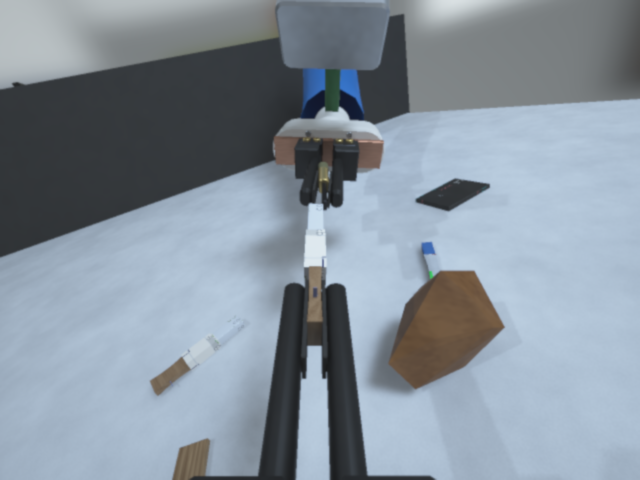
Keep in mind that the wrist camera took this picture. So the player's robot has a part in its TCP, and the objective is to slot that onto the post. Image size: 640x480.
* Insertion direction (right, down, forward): [-0.01, -0.58, 0.82]
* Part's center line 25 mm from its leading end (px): (315, 241)

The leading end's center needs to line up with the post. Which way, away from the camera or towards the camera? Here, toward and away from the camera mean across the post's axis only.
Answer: Towards

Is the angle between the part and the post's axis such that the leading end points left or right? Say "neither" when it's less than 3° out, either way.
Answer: neither

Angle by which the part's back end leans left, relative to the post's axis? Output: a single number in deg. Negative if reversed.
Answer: -0.1
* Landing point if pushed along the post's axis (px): (315, 211)
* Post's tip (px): (324, 206)

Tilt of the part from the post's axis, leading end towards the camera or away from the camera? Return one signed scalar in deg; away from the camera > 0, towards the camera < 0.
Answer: -2.8

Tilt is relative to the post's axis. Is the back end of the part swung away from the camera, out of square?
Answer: Yes
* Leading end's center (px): (315, 212)
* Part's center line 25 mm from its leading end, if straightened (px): (315, 239)
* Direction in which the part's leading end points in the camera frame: [-0.01, -0.62, 0.79]
